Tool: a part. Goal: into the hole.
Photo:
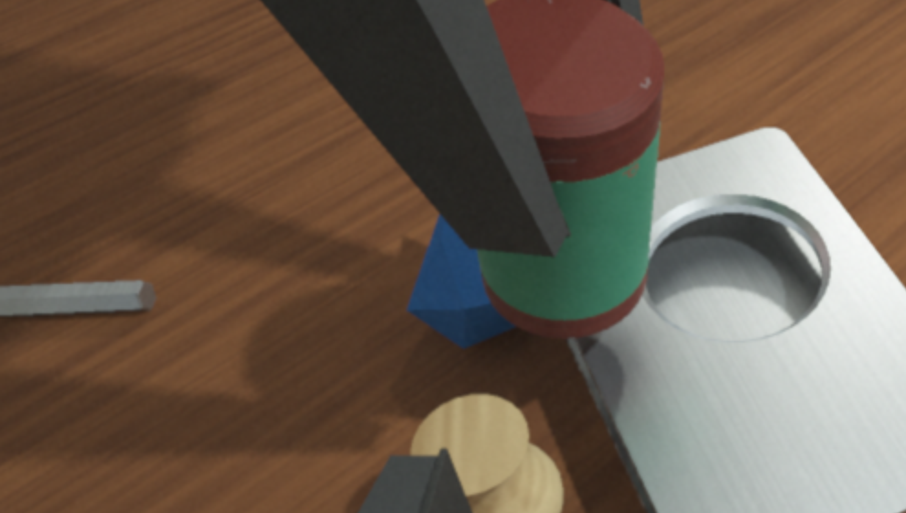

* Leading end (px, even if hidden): [566, 277]
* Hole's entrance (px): [733, 263]
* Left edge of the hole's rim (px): [643, 273]
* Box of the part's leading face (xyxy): [494, 223, 635, 335]
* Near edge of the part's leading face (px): [568, 335]
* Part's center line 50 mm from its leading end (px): [557, 65]
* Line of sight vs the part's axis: 37°
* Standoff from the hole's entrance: 13.1 mm
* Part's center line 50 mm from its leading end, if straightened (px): [511, 50]
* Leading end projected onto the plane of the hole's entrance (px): [576, 319]
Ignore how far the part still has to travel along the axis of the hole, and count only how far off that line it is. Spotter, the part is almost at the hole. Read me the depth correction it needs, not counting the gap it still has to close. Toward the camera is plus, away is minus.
-10.3 mm
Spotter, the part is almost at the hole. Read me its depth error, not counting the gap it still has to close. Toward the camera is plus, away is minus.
+10.3 mm
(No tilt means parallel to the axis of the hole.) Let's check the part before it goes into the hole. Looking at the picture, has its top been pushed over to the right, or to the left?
Right
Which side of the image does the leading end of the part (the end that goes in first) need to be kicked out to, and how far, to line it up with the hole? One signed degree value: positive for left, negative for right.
-7°
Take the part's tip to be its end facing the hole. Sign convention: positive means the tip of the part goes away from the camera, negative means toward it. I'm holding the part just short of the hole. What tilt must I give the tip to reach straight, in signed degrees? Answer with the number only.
-4
